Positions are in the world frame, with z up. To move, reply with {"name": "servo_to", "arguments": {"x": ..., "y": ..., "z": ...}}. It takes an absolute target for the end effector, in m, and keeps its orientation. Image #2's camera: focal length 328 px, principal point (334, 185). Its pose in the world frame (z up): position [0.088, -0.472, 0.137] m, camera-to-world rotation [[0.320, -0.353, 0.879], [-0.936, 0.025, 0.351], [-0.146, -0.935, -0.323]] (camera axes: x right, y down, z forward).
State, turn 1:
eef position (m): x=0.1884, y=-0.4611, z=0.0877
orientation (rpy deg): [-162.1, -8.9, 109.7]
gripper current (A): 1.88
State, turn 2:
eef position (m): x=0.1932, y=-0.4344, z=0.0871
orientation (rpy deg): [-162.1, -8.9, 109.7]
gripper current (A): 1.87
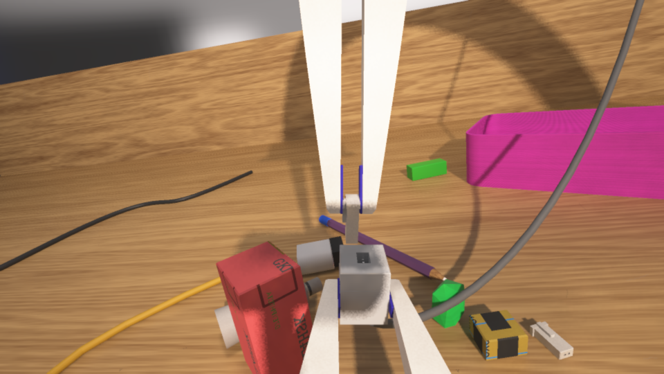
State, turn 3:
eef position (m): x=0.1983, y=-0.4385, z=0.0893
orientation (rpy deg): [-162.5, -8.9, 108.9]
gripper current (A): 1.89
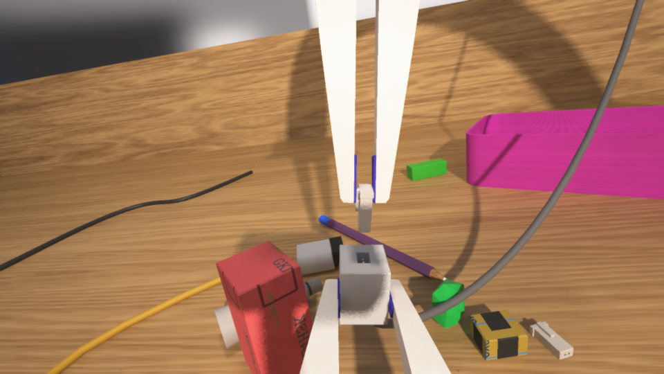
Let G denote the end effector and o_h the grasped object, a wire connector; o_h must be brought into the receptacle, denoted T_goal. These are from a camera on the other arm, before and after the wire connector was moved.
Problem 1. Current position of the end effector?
x=0.1983, y=-0.4385, z=0.0893
